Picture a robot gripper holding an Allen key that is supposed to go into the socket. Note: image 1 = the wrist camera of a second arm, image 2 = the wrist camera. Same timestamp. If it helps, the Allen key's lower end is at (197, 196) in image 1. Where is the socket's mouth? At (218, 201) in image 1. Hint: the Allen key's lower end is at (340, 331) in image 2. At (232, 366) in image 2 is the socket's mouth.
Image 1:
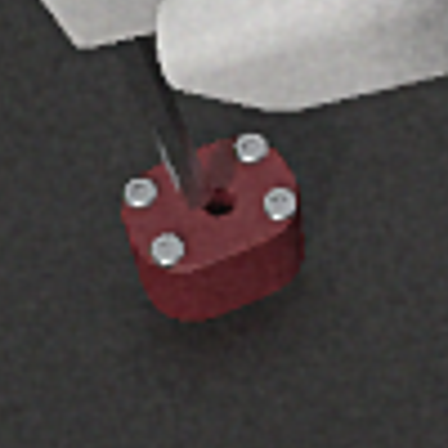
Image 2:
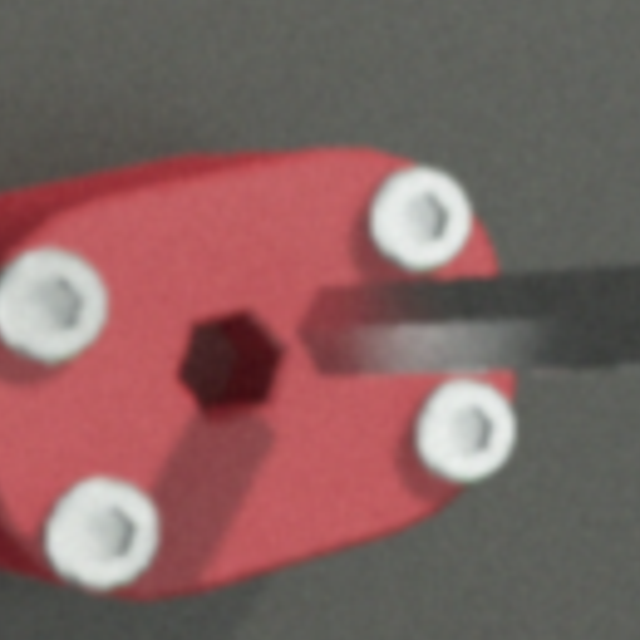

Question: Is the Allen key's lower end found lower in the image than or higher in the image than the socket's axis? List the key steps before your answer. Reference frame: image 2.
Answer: Tip at (340, 331), socket at (232, 366)
Gap along the axis ≈ 6.9 mm
Pushed straight in, it lands at (293, 328)
Its miss has a component of 42.7 px toward the top of the picture
Scale that way ≈ 16.11 px/mm
Offset = 42.7 / 16.11 = 2.7 mm
Answer: Higher

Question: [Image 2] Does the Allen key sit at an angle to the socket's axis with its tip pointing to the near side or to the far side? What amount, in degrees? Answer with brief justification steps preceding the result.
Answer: Tip at (340, 331)
20 mm back along its center line: (521, 322)
If it were straight, that would be at (489, 341)
The difference has a component of 30.5 px to the far side
At about 16.41 px/mm, that's 30.5 / 16.41 = 1.9 mm
Its rear end leans asin(1.9 / 20) = 5° that way, so its tip points to the near side
Answer: Near side, 5°

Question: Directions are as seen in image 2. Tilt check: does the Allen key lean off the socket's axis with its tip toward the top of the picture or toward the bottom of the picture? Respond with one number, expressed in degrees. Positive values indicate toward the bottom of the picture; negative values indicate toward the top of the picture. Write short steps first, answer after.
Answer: Tip at (340, 331)
20 mm back along its center line: (521, 322)
If it were straight, that would be at (489, 341)
The difference has a component of 21.3 px toward the top of the picture
At about 17.77 px/mm, that's 21.3 / 17.77 = 1.2 mm
Its rear end leans asin(1.2 / 20) = 3° that way, so its tip points toward the bottom of the picture
Answer: 3

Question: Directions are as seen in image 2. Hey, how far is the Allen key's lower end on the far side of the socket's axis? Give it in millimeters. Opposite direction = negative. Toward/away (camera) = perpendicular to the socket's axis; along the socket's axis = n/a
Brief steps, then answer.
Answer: Image 2: tip at (340, 331), socket at (232, 366)
Image 1: tip at (197, 196), socket at (218, 201)
Let g be the gap along the axis, d the offset away from image 2's camera, and s the offset downward in image 2
s ≈ -2.7 mm
In image 2 it looks 5.9 mm out along the axis: 0.37 g + 0.93 d + 0.02 s = 5.9
In image 1 it looks 1.5 mm out along the axis: 0.51 g + 0.07 d + 0.86 s = 1.5
Solving: g = 7.0 mm, d = 3.6 mm
Answer: 3.6

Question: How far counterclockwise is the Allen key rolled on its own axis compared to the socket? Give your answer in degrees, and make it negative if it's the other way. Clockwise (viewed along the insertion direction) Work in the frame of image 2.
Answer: -14

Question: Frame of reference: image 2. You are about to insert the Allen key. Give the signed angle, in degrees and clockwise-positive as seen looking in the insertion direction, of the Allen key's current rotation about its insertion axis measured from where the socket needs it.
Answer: +14°
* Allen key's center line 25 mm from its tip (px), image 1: (170, 134)
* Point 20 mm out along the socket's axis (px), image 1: (208, 146)
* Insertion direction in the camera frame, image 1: [0.02, 0.38, 0.92]
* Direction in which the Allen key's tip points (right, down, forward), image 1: [0.11, 0.32, 0.94]
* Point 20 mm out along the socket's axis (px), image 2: (371, 379)
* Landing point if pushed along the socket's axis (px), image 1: (201, 214)

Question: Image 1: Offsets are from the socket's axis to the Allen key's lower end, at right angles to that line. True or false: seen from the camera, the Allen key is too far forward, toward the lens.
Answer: True

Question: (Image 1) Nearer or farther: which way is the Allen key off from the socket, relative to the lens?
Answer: Nearer
